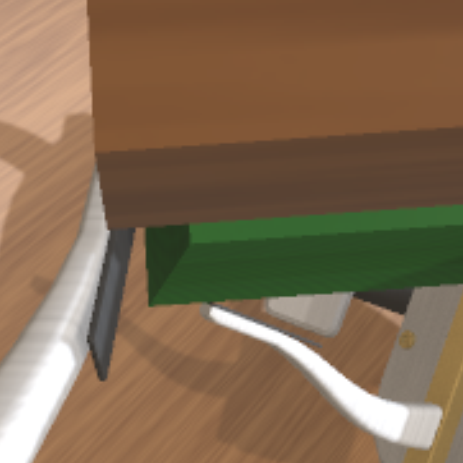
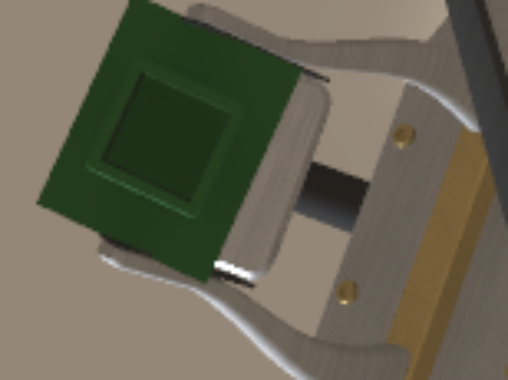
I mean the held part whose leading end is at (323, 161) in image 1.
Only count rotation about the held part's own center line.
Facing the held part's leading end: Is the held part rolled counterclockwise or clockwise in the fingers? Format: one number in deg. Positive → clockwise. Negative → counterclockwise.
4

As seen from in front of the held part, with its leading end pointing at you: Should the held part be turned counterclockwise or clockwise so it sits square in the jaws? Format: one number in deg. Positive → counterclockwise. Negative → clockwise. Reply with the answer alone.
4

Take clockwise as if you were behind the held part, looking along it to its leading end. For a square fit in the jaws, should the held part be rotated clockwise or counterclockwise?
clockwise

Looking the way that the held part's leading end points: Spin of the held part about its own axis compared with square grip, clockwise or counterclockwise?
counterclockwise
